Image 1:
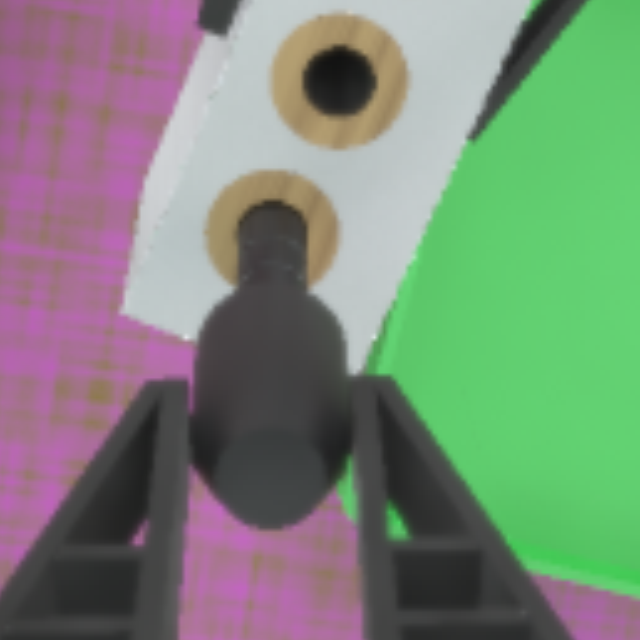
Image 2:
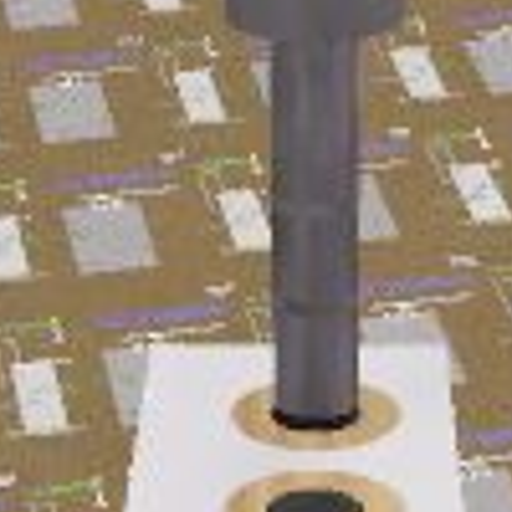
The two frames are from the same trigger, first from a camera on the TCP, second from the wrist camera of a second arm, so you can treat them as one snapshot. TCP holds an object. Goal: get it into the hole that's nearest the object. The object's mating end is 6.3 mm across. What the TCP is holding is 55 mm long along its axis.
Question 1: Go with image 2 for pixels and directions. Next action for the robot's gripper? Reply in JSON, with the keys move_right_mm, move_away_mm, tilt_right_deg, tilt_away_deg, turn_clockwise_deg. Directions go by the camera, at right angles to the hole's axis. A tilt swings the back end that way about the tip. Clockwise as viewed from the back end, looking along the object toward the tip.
{"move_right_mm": 0.0, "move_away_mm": 0.0, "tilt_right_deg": 0, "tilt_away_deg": 0, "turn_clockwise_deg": 0}
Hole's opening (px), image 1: (272, 234)
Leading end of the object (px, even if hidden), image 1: (272, 235)
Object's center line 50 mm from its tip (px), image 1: (270, 453)
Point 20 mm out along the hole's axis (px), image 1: (271, 310)
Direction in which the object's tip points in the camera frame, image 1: [-0.02, -0.37, 0.93]
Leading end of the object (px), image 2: (315, 412)
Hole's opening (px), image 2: (315, 413)
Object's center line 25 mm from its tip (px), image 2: (314, 87)
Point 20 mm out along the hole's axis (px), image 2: (315, 157)
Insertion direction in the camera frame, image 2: [0.00, 0.88, 0.48]
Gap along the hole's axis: 0 mm
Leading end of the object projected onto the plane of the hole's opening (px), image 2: (315, 413)
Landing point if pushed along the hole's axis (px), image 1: (272, 234)

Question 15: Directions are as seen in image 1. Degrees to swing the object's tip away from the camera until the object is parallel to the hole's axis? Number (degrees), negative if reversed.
0.0
